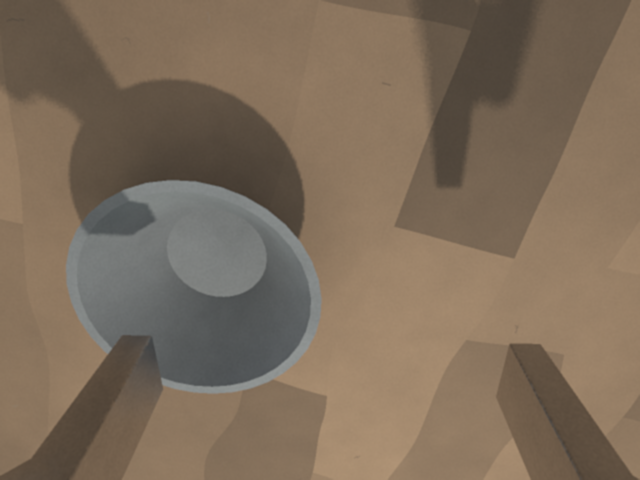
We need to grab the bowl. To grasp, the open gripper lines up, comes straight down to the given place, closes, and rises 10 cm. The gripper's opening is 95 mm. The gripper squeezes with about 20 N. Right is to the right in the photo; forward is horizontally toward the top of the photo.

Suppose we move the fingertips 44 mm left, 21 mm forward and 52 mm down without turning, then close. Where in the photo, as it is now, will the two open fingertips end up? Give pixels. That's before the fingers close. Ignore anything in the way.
(78, 218) and (340, 222)

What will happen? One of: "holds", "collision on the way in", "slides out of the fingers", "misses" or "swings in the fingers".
holds

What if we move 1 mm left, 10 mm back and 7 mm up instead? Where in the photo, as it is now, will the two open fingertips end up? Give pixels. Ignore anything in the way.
(152, 409) and (501, 418)

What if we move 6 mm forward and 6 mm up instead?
(145, 362) and (515, 370)

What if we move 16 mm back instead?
(167, 406) and (491, 414)

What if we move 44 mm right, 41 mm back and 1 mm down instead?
(317, 460) and (617, 468)
